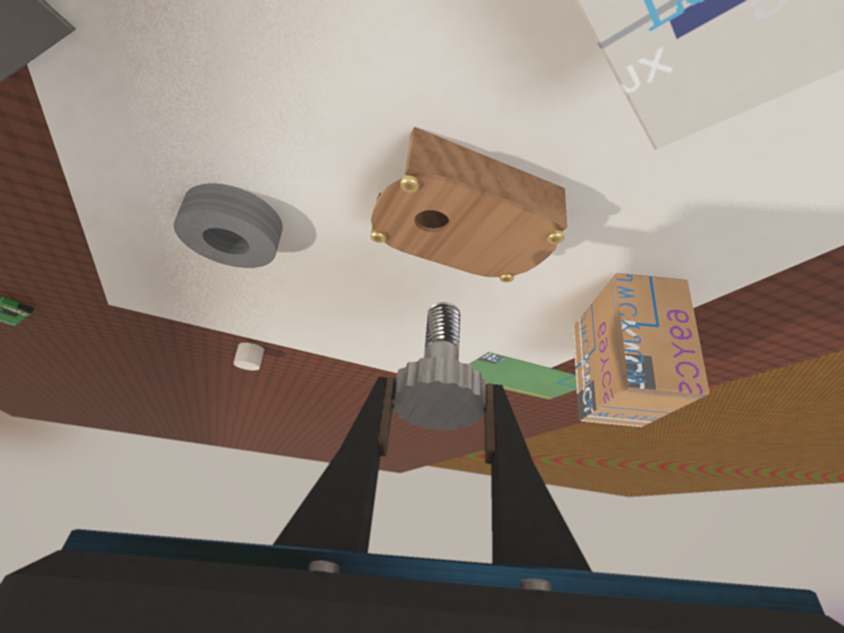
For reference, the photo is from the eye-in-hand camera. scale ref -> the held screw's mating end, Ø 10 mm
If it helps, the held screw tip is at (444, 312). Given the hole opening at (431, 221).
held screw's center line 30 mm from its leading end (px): (438, 399)
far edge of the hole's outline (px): (431, 232)
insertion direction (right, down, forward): [0.09, -0.89, 0.44]
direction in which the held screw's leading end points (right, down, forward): [0.07, -0.74, 0.66]
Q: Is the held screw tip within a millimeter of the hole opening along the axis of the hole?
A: no
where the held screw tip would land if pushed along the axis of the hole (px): (449, 232)
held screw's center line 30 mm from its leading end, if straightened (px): (436, 411)
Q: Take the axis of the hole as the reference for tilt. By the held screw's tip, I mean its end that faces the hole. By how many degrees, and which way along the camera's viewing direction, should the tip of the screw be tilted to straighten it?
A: 15° toward the camera
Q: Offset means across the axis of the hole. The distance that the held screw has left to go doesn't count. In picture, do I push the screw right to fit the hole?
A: No
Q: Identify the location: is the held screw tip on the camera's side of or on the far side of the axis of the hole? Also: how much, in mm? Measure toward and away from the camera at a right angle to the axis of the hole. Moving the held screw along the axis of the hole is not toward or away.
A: far side, 5.1 mm
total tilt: 15°
